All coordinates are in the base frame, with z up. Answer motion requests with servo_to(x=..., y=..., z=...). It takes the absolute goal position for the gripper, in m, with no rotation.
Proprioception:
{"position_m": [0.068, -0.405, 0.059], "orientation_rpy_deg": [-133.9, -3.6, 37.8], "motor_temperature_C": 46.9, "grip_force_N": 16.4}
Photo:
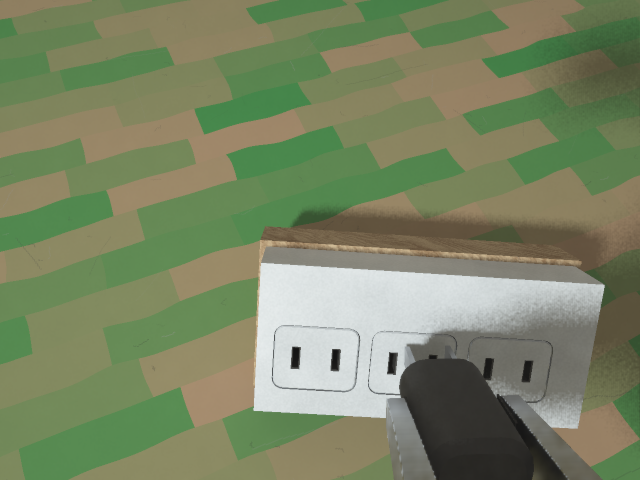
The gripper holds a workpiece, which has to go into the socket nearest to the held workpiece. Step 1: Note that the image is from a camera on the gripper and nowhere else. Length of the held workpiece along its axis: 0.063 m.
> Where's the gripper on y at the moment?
-0.405
